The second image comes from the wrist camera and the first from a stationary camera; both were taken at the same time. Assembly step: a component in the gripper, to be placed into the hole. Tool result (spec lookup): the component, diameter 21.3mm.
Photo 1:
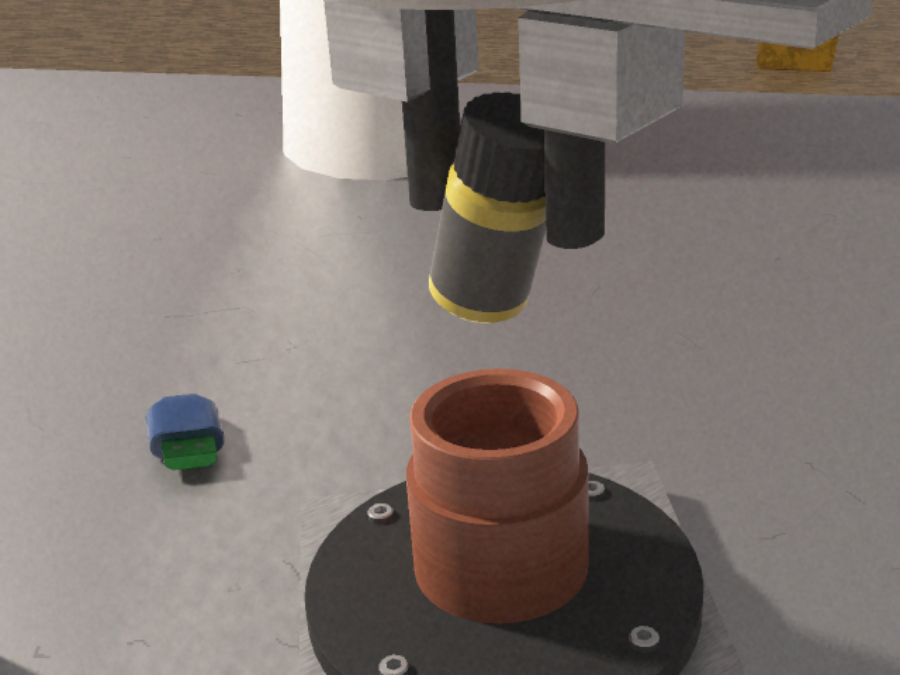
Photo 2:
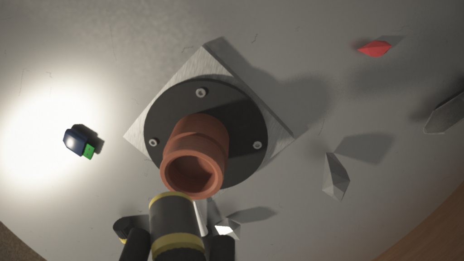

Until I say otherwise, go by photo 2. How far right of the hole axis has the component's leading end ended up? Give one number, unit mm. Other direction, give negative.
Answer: -6.2
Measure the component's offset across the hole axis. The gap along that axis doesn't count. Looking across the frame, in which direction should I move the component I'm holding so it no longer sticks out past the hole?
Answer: To the right.
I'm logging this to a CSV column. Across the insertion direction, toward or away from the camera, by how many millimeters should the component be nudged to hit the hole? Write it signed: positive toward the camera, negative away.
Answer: -1.1
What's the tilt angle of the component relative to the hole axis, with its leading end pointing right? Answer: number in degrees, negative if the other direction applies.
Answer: -17.0
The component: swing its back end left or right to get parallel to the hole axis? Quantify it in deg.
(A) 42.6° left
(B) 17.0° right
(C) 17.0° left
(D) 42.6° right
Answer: C
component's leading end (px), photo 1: (476, 296)
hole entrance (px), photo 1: (493, 410)
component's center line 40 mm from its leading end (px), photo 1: (512, 135)
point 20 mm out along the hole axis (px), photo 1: (490, 329)
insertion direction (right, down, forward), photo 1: [0.06, 0.88, 0.48]
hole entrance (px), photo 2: (190, 177)
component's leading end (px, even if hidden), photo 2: (171, 204)
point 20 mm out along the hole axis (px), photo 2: (184, 202)
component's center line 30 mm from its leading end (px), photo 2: (179, 258)
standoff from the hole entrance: 25.0 mm
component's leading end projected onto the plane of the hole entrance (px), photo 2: (180, 172)
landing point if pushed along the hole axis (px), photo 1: (482, 396)
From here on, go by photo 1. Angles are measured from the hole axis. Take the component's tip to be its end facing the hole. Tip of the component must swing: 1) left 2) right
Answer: 2
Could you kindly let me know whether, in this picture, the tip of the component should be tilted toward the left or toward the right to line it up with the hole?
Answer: The tip should be tilted toward the right.
